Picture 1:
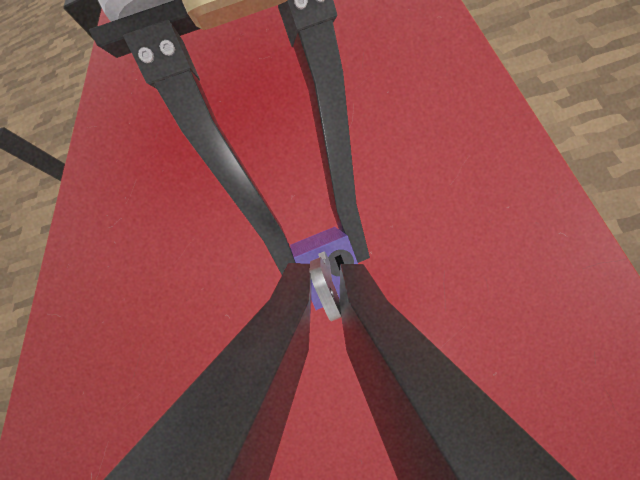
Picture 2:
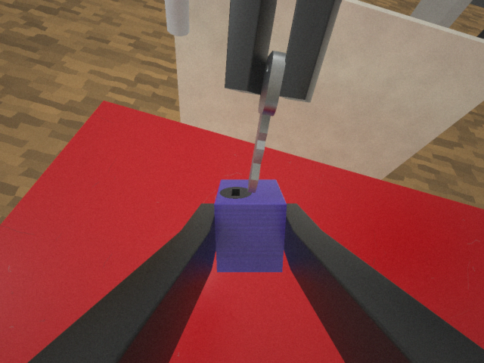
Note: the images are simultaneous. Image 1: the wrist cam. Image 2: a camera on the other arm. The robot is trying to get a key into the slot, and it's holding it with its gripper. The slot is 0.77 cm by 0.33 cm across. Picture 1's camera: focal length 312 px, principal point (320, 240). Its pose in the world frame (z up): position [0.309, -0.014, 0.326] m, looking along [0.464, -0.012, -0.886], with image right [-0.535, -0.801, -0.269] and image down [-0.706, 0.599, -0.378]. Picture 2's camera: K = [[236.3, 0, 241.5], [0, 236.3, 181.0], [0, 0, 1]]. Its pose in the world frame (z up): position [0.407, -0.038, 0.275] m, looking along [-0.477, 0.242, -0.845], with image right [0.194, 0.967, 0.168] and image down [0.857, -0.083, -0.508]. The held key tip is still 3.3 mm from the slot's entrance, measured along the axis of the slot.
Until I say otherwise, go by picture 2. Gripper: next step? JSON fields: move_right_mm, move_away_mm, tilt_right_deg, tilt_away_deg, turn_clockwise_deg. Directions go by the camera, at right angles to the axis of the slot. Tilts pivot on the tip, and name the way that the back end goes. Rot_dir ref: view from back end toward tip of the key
{"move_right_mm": -6.2, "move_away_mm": 7.3, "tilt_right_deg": -9, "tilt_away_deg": 0, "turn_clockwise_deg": 2}
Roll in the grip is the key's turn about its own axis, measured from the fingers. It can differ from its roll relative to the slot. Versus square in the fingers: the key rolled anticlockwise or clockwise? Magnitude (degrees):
Anticlockwise, 23.7°
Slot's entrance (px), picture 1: (340, 263)
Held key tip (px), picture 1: (324, 255)
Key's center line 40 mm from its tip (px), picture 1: (326, 290)
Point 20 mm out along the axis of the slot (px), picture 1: (350, 275)
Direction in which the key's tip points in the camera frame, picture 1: [-0.01, -0.24, 0.97]
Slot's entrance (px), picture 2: (235, 192)
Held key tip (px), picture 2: (251, 191)
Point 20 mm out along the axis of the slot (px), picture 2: (235, 144)
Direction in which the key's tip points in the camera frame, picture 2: [-0.15, 0.94, 0.32]
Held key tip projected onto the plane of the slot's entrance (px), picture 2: (251, 199)
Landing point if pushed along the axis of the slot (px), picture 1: (322, 254)
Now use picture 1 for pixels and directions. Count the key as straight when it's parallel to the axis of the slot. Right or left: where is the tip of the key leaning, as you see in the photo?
right
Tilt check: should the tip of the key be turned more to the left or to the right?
left
